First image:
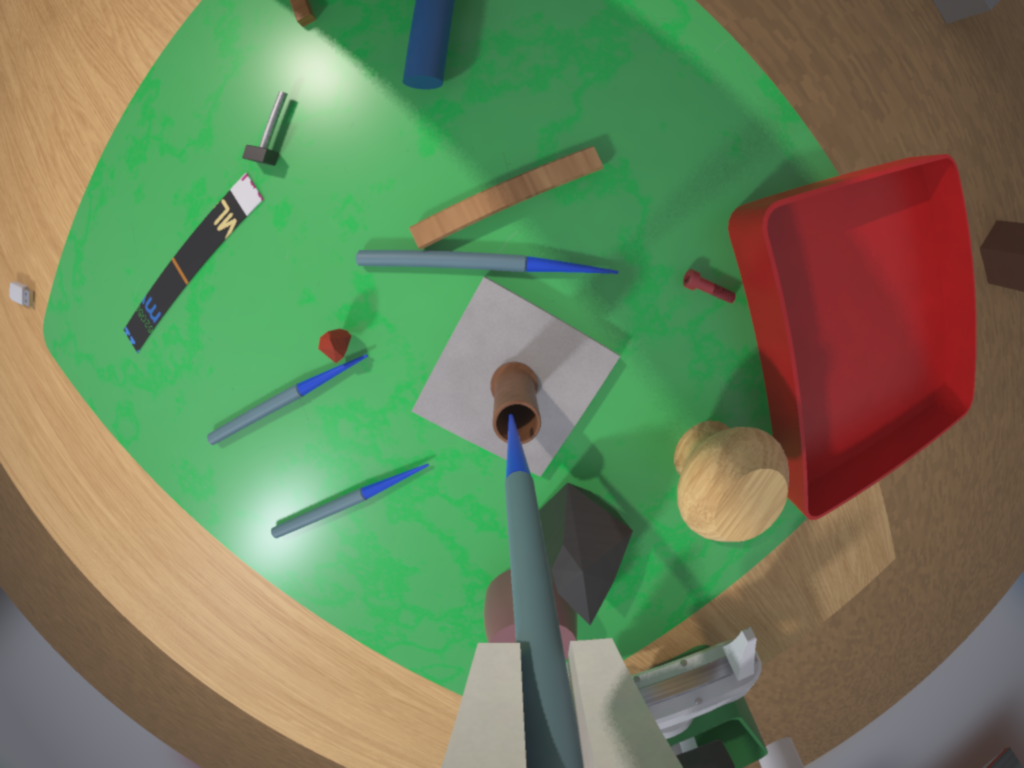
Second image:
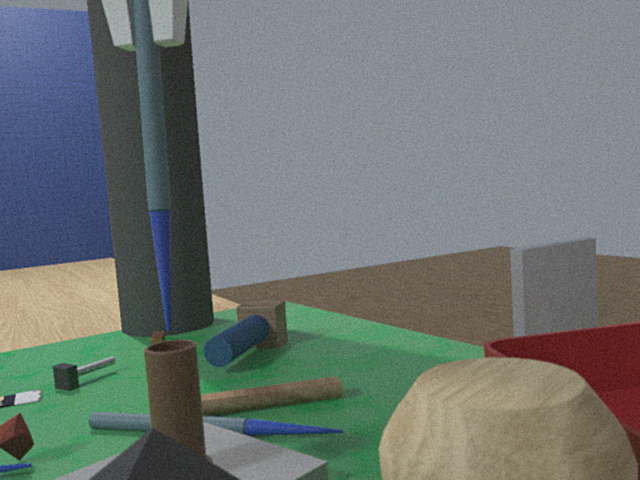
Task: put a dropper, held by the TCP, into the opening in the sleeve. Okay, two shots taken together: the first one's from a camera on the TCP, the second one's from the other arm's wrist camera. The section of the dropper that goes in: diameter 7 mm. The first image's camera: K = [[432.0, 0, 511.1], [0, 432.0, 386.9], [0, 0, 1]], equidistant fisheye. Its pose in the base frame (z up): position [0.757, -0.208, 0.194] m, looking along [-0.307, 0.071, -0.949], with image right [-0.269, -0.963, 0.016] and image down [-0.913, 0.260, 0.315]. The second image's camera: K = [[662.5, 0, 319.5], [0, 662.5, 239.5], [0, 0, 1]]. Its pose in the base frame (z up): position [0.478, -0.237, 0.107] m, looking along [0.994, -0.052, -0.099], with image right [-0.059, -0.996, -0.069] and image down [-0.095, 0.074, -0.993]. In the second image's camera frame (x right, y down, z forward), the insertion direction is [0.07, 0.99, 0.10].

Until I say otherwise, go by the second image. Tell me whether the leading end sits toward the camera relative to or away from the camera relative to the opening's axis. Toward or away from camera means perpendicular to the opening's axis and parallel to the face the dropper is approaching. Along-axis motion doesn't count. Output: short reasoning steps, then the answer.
The second image: leading end at (169, 330), opening at (170, 345)
The first image: leading end at (511, 416), opening at (516, 423)
Let g be the gap along the axis, d the offset away from the second image's camera, and s the offset to the right in the second image
s ≈ 0.1 mm
In the second image it looks 5.3 mm out along the axis: 0.97 g + 0.23 d = 5.3
In the first image it looks -2.6 mm out along the axis: 0.39 g - 0.85 d - 0.35 s = -2.6
Solving: g = 4.3 mm, d = 5.0 mm
Final answer: Away
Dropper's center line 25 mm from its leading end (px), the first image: (515, 451)
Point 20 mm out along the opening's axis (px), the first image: (518, 448)
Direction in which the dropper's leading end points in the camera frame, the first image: [-0.05, -0.35, 0.94]
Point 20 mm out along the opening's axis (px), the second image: (164, 287)
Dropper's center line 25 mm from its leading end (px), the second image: (163, 258)
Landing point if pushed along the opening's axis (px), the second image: (170, 342)
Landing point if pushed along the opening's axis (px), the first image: (510, 411)

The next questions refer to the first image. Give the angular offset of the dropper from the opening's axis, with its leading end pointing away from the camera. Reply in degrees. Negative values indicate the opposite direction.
-2

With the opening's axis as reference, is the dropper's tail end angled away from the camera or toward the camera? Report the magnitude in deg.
Away, 2 deg

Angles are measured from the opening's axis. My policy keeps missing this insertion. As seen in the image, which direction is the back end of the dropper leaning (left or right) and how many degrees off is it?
Right, 2 degrees

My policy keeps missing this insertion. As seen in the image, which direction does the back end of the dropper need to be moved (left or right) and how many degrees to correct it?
Left, 2 degrees
